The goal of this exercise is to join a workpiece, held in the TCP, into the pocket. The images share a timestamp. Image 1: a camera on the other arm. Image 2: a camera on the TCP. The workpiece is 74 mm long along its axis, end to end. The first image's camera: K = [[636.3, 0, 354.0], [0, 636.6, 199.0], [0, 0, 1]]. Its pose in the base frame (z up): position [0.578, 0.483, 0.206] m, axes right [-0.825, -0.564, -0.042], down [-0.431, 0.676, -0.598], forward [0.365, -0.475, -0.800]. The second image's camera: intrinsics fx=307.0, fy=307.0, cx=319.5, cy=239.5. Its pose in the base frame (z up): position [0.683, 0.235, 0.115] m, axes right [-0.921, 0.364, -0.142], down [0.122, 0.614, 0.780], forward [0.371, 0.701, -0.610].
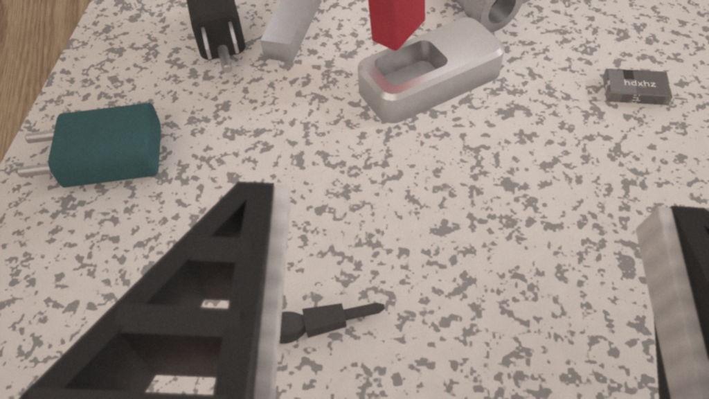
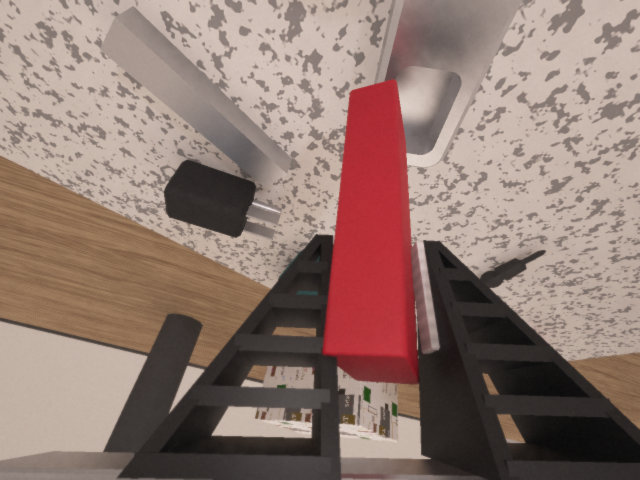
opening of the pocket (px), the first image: [410, 61]
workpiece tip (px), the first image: [398, 29]
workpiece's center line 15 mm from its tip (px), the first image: [397, 2]
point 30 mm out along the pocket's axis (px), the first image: [412, 4]
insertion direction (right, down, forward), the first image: [0.04, 0.60, 0.80]
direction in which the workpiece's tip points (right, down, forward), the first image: [0.10, 0.53, 0.84]
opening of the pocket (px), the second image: [416, 115]
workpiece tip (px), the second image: [379, 119]
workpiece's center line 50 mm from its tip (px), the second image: [377, 257]
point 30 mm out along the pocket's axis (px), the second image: [421, 173]
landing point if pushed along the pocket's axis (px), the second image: [380, 105]
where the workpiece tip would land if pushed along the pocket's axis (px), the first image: [398, 44]
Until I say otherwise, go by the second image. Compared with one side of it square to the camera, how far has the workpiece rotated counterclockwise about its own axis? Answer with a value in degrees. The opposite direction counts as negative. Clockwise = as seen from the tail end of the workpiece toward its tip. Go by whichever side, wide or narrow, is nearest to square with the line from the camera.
11
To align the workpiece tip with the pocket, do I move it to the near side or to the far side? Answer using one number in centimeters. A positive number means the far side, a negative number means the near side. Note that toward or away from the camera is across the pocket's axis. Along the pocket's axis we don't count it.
0.5
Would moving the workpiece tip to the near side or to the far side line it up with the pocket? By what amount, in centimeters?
far side, 0.5 cm
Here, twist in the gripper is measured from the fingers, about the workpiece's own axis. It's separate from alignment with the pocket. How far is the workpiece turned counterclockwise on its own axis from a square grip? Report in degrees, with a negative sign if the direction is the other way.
24
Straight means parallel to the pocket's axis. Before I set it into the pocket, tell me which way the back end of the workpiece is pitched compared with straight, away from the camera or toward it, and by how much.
Away from the camera by 5°
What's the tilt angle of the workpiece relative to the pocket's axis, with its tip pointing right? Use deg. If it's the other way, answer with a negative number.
-1
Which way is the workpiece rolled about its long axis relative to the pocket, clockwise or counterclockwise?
counterclockwise
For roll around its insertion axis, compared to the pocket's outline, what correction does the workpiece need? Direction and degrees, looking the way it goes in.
Clockwise 24°
